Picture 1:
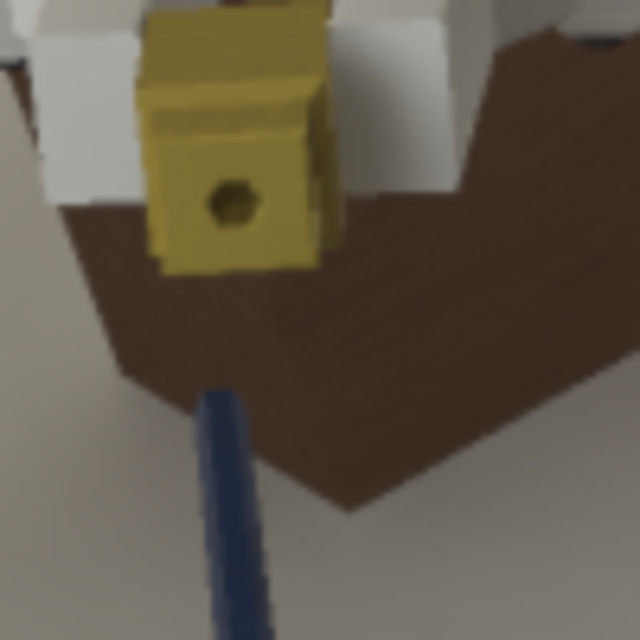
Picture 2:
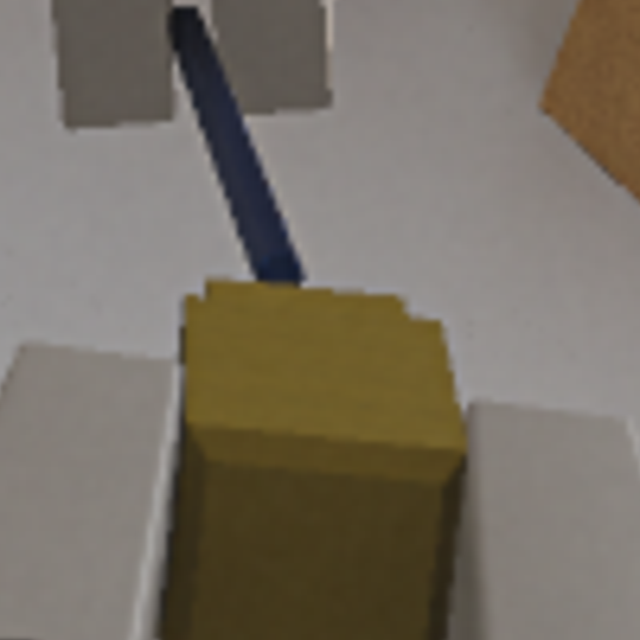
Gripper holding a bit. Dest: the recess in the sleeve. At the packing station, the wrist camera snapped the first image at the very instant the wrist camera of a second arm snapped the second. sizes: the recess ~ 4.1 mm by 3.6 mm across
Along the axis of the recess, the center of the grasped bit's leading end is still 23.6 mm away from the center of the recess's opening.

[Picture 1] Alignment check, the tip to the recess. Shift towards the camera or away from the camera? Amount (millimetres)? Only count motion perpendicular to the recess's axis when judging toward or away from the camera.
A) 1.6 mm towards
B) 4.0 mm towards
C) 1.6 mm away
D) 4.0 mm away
B
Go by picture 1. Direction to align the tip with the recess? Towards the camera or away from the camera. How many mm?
towards, 4.0 mm
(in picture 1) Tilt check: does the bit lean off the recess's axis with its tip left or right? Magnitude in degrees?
left, 6°
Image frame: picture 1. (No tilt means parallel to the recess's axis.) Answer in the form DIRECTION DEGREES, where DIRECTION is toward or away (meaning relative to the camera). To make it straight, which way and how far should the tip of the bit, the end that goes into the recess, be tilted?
away 2
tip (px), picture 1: (219, 408)
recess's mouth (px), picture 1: (234, 205)
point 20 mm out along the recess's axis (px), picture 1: (221, 329)
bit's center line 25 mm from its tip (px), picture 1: (243, 624)
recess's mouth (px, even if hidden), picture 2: (295, 375)
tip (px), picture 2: (279, 276)
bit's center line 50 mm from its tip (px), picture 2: (194, 48)
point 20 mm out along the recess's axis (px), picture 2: (282, 240)
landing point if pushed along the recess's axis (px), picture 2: (294, 441)
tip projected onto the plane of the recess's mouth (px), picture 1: (234, 254)
